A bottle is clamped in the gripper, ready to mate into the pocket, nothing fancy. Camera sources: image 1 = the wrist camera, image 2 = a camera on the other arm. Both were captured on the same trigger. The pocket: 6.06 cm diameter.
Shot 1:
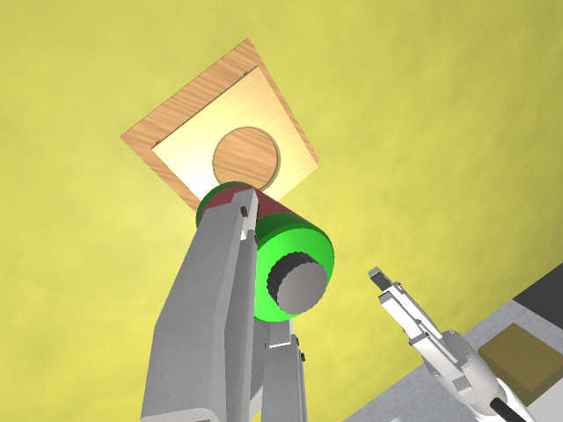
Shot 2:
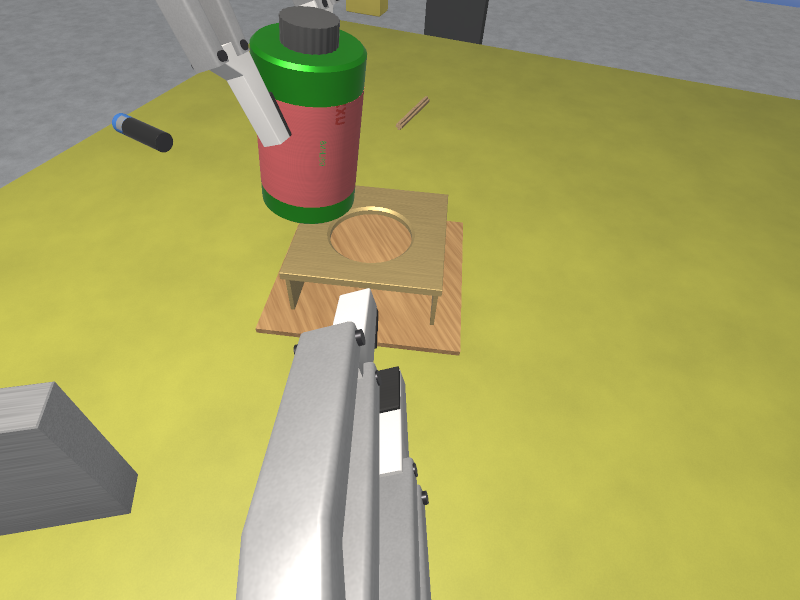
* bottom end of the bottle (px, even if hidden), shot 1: (232,216)
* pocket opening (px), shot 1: (248,163)
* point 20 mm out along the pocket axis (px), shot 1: (254,168)
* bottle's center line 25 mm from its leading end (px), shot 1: (243,227)
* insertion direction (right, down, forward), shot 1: [-0.38, -0.38, 0.84]
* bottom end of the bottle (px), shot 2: (309,196)
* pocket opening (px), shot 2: (371,232)
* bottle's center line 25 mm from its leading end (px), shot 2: (309,164)
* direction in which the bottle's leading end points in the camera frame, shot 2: [-0.15, 0.67, 0.73]
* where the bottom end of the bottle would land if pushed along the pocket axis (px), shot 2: (314,238)
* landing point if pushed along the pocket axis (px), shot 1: (222,201)
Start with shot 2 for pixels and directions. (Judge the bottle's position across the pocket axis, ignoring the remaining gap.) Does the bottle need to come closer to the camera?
No.
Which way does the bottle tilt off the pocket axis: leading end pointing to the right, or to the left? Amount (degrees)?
5.6 degrees left
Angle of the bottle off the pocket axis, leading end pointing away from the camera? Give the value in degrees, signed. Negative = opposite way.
1.8
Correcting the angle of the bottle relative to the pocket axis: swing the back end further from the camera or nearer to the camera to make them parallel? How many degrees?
1.8 degrees further
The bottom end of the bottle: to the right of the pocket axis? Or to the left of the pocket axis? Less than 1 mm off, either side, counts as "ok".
left
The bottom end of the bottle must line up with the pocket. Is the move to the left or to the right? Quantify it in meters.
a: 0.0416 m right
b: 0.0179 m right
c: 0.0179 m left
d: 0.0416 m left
a
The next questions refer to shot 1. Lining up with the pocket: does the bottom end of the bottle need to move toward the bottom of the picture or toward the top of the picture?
up
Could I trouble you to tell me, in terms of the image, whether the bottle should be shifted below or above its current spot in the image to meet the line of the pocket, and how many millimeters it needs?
Above, 33.0 mm
